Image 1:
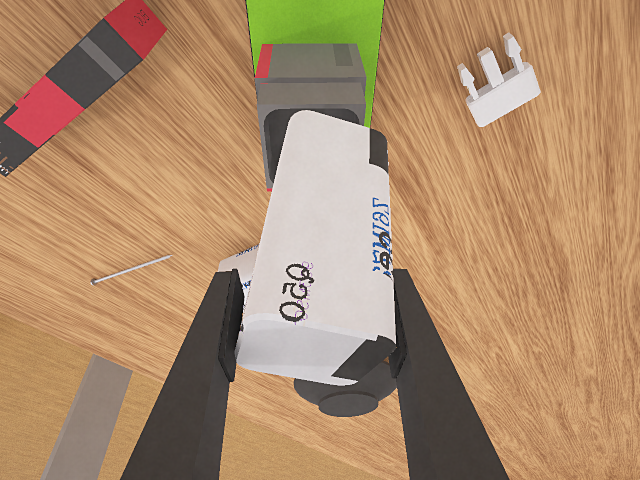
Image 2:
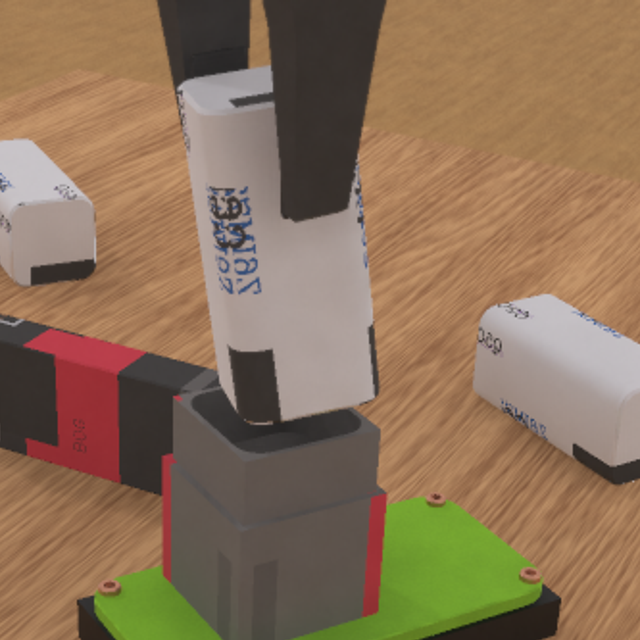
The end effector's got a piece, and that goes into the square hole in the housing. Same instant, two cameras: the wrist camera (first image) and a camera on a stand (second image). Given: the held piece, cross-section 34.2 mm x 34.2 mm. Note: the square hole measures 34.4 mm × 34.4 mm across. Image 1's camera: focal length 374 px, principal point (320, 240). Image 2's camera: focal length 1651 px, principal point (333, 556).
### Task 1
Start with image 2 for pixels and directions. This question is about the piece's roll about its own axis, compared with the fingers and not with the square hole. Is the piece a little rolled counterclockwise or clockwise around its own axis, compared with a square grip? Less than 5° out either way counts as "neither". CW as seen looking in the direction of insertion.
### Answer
clockwise
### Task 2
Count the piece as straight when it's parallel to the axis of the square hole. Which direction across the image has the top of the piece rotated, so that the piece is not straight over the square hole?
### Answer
Left
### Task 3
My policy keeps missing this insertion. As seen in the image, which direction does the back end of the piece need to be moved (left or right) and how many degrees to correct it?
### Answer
Right, 9 degrees
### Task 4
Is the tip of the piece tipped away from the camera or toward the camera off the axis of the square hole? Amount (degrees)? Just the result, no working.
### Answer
toward, 3°
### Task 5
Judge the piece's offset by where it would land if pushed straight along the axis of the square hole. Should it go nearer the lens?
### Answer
No
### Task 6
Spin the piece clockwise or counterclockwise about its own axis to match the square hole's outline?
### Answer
counterclockwise
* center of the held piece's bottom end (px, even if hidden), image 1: (329, 158)
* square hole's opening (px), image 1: (312, 151)
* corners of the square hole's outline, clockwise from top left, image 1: (261, 108), (361, 108), (354, 187), (270, 188)
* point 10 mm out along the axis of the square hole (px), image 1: (312, 167)
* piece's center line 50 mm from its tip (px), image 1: (317, 275)
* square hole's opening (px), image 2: (275, 412)
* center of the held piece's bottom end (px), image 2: (298, 389)
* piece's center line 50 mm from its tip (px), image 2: (274, 187)
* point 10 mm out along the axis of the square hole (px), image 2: (276, 376)
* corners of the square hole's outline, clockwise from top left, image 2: (181, 397), (300, 371), (371, 428), (247, 457)
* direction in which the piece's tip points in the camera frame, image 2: [0.10, 0.87, 0.49]
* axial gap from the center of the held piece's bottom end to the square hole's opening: 8.6 mm
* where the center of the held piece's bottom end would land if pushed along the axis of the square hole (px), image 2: (297, 420)
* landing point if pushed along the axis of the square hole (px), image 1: (328, 145)
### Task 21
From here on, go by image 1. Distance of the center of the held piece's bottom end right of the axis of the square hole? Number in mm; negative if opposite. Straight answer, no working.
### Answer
6.3
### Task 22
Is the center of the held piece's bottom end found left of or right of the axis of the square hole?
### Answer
right
